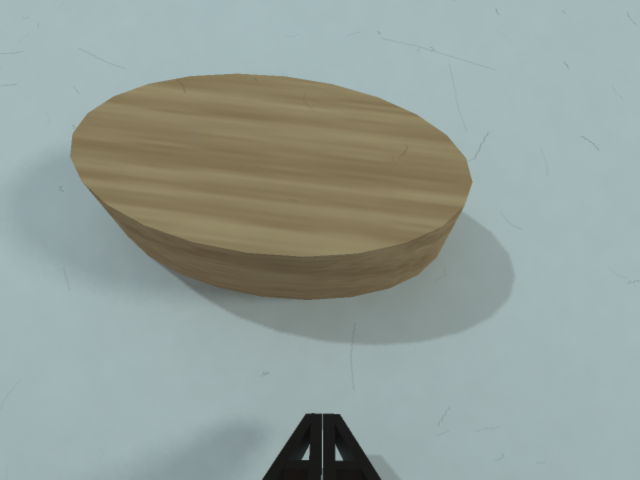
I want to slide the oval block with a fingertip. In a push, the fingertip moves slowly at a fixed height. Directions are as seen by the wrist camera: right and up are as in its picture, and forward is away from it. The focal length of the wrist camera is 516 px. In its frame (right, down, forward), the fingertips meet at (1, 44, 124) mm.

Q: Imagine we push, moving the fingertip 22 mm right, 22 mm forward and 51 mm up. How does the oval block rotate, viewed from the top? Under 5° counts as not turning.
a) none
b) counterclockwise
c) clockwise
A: b

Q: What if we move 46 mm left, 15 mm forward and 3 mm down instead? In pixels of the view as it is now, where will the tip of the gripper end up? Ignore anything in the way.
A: (150, 415)
